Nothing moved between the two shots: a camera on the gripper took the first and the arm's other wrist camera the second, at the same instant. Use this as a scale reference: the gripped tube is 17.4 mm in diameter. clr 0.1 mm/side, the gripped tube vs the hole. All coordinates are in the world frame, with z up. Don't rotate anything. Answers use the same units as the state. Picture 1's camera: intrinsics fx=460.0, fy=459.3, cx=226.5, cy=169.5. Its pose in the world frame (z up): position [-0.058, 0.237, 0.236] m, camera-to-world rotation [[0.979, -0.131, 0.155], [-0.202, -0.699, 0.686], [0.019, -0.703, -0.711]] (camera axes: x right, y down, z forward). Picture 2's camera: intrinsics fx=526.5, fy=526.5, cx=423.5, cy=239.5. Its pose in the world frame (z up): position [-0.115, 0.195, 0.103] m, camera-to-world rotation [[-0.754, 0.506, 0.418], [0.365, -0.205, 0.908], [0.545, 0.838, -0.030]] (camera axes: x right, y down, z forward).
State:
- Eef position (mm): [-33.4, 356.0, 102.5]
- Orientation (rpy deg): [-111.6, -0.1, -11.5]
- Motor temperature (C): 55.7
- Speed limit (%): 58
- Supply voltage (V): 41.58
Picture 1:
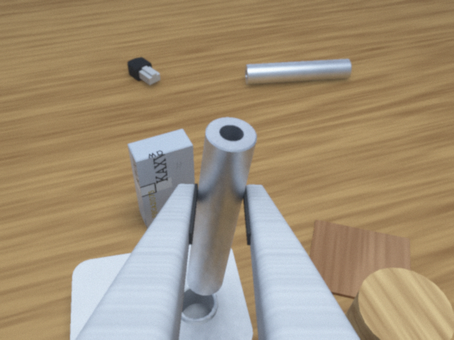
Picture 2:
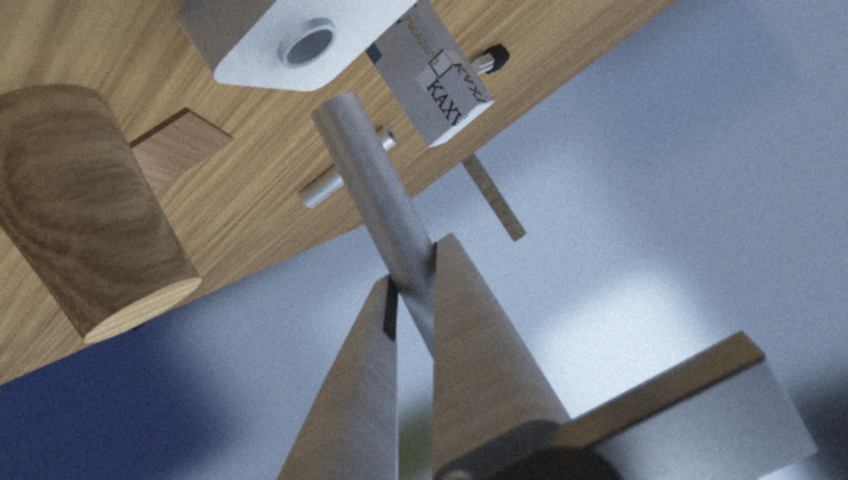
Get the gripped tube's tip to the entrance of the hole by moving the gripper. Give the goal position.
[-37.9, 355.6, 82.9]
